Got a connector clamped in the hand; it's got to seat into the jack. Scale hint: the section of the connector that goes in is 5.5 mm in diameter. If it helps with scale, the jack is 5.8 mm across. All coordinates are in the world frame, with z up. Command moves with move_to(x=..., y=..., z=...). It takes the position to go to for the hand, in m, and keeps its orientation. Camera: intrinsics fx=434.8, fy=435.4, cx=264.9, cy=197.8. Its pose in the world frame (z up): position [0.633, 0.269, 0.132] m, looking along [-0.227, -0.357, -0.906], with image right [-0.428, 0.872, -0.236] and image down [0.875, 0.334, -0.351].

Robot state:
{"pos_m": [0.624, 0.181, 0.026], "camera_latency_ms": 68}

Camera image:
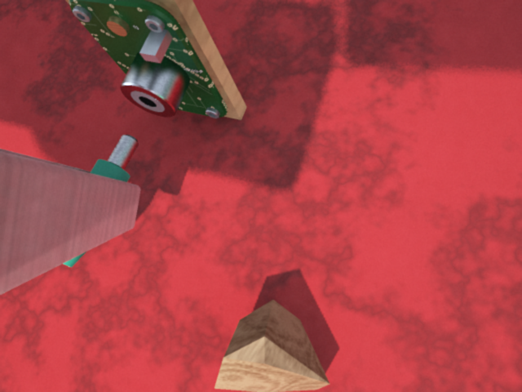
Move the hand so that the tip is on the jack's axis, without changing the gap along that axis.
move_to(x=0.624, y=0.181, z=0.027)
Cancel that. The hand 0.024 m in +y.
move_to(x=0.624, y=0.205, z=0.026)
